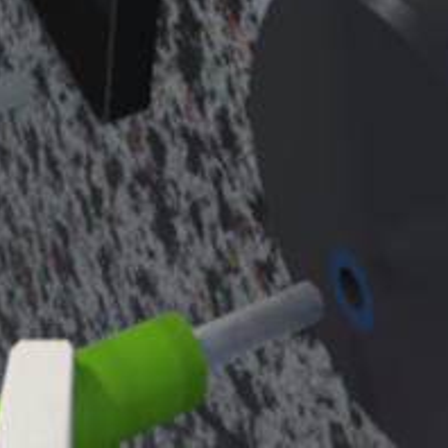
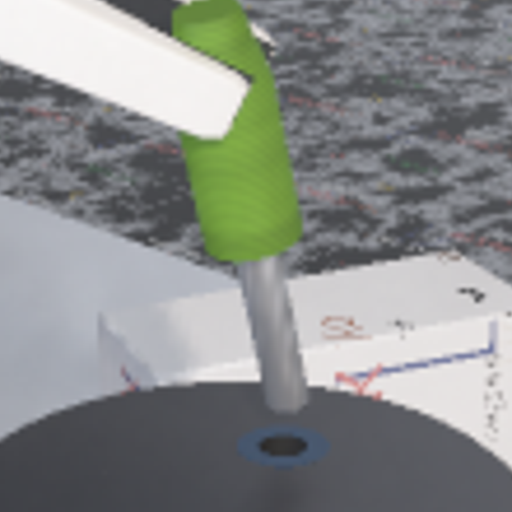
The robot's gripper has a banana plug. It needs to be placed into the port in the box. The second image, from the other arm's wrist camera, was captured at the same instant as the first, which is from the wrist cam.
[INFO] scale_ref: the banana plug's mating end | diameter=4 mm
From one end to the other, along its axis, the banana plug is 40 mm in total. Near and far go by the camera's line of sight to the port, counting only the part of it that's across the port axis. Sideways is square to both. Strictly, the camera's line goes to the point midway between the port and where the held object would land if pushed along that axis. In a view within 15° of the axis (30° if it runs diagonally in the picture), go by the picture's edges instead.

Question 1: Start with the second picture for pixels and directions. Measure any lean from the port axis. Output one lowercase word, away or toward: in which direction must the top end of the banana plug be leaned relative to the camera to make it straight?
away
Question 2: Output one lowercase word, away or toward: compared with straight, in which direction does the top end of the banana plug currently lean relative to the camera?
toward
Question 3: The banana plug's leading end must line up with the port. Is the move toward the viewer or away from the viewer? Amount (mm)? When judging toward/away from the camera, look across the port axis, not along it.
Away, 0.1 mm
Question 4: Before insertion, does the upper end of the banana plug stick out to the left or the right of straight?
left
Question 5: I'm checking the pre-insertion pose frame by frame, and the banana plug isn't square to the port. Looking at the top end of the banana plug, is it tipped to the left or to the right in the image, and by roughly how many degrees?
To the left, about 9°
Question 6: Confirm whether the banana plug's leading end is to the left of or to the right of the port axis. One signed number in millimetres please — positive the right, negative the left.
0.6
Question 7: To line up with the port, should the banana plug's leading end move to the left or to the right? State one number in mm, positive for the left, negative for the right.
0.6
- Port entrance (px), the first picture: [351, 288]
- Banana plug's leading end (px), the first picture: [315, 299]
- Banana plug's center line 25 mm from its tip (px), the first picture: [121, 385]
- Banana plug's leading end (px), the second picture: [289, 404]
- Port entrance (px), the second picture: [283, 446]
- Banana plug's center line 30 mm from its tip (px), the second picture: [227, 115]
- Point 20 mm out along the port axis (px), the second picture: [278, 245]
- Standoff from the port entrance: 4.3 mm
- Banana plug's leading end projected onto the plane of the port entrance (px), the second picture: [290, 446]
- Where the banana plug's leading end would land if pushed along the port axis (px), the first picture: [348, 284]
